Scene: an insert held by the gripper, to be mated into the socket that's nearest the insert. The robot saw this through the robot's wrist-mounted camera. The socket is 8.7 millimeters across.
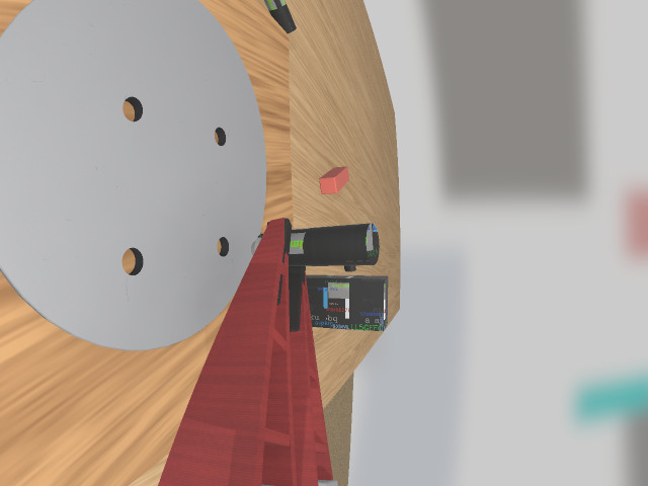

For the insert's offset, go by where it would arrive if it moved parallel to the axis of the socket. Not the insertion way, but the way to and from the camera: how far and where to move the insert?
12.1 mm closer to the camera
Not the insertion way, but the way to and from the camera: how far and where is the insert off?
12.1 mm too far from the camera
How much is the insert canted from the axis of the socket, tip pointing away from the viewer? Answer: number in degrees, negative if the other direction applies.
9
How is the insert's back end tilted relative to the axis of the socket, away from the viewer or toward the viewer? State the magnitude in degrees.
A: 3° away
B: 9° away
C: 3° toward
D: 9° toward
D
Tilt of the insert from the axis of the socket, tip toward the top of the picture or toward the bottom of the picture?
Down
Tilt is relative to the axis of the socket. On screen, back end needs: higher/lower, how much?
Lower, 2°
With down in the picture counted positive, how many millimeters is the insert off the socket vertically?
1.3 mm
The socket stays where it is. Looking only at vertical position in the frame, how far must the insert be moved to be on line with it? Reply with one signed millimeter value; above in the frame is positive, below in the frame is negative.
+1.3 mm
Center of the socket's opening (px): (223, 246)
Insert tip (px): (256, 249)
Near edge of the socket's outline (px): (217, 246)
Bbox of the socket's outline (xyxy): [217, 236, 229, 256]
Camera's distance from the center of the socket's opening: 13.6 cm
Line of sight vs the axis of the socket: 53°
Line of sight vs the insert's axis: 50°
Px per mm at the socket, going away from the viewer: 1.4
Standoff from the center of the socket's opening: 10.1 mm
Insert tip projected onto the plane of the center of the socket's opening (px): (238, 249)
